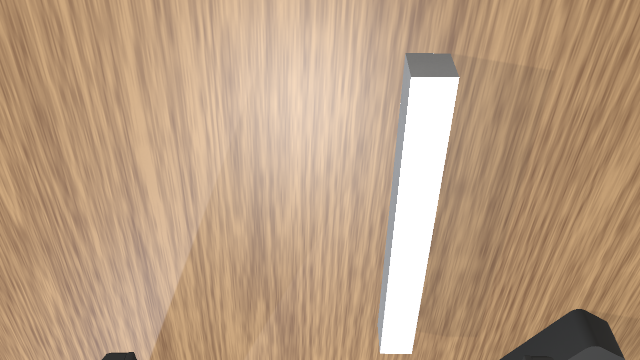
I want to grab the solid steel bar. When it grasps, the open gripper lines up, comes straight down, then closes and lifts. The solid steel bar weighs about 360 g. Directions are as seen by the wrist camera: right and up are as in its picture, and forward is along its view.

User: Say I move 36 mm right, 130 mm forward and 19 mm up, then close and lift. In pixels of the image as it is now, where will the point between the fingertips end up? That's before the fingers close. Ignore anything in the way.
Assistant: (406, 221)

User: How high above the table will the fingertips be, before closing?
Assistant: 7 mm

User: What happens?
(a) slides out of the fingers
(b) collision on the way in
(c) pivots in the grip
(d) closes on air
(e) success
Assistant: e
